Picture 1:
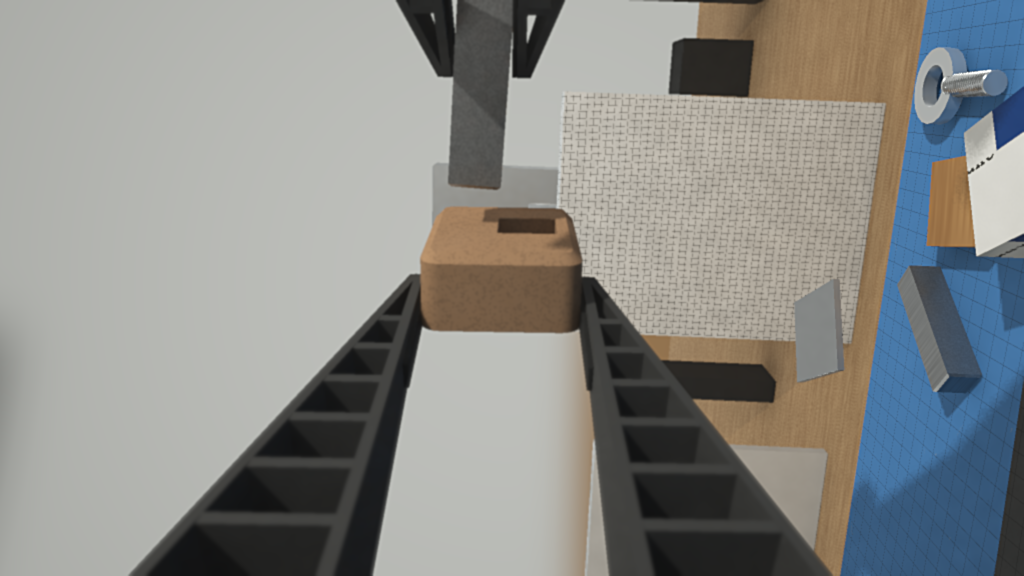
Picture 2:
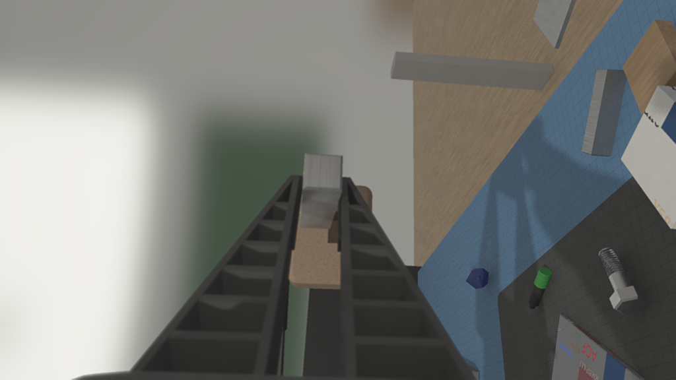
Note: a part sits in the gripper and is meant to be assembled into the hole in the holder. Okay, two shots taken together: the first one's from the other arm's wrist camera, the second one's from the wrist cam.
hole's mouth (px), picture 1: (527, 225)
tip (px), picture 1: (475, 183)
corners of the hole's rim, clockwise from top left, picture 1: (499, 217), (555, 218), (557, 233), (497, 232)
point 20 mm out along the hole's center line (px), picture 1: (529, 149)
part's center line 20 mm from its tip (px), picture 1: (480, 105)
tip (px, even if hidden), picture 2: (315, 214)
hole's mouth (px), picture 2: (344, 227)
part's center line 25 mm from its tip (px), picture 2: (318, 197)
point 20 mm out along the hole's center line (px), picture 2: (346, 216)
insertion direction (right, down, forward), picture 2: [-0.04, 0.32, 0.95]
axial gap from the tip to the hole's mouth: 10.3 mm
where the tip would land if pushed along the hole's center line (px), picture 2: (315, 220)
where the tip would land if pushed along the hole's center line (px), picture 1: (475, 221)
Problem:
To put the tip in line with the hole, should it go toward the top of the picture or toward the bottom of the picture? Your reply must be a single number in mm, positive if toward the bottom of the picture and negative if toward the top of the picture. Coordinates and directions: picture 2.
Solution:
3.3
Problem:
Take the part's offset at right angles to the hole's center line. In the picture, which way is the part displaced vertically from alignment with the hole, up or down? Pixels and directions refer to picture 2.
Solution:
Up
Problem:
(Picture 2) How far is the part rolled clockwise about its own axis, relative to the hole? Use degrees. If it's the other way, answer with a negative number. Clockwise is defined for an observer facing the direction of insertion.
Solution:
0
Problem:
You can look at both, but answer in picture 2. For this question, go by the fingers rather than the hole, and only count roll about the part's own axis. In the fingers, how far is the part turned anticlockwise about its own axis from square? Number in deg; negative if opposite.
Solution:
0
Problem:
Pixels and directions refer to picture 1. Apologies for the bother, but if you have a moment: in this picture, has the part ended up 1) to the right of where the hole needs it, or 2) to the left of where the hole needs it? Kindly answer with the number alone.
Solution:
2
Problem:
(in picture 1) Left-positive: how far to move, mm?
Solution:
-13.7 mm
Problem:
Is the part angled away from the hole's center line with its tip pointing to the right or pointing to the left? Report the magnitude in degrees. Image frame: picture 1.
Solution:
left, 4°
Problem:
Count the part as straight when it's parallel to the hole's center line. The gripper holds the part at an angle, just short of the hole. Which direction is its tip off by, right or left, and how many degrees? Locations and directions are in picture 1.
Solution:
Left, 4 degrees
